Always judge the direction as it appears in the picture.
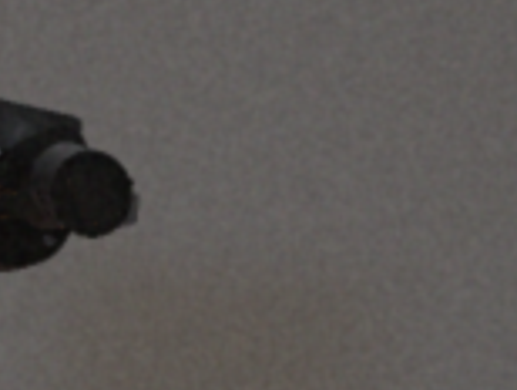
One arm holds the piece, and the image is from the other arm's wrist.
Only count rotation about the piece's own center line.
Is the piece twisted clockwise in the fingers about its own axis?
no
